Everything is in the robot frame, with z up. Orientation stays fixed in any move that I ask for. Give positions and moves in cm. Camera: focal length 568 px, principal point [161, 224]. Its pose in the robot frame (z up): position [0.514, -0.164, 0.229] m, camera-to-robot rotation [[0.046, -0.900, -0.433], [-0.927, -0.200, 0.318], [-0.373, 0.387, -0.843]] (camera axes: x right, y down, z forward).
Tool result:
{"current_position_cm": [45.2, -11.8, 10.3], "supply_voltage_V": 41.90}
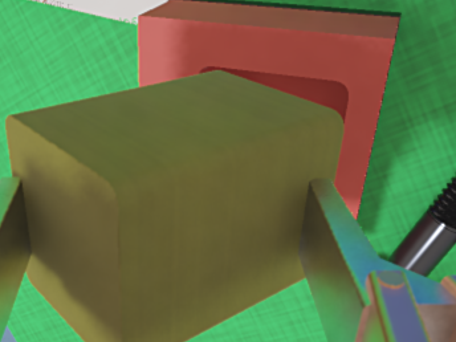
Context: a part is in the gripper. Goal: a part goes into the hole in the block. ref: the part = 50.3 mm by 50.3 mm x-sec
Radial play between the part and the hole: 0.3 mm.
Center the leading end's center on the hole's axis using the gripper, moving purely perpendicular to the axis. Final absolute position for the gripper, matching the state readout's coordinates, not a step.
[44.6, -11.1, 10.2]
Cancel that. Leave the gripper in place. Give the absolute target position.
[45.2, -11.8, 10.3]
